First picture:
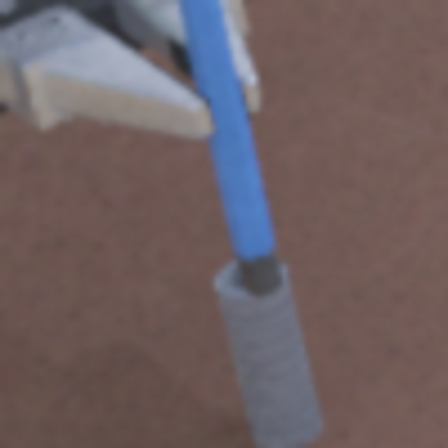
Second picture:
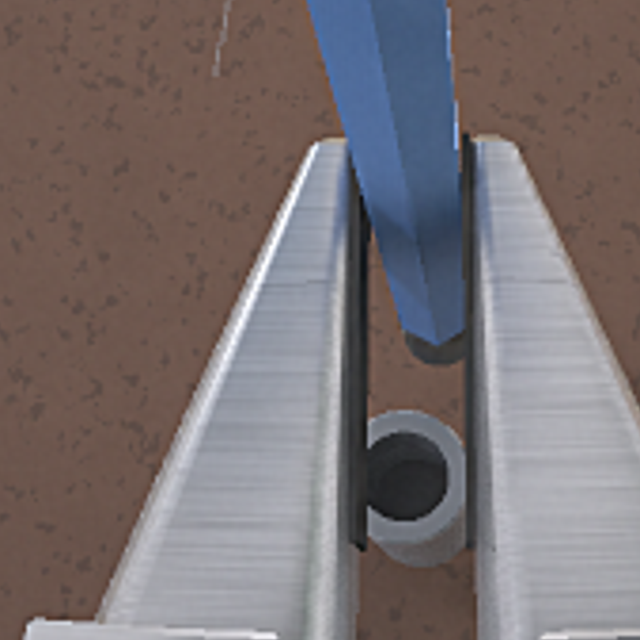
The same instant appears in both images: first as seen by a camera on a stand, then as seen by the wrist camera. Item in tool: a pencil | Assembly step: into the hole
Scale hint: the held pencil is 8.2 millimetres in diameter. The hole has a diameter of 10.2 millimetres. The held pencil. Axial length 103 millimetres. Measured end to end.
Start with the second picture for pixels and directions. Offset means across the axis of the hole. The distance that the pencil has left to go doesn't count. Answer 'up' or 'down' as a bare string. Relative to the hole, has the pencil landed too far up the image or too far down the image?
up
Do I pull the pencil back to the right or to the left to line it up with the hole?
left
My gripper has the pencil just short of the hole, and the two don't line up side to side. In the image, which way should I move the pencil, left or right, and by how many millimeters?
Left, 4.3 mm
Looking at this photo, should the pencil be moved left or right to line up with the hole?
It should be moved left.
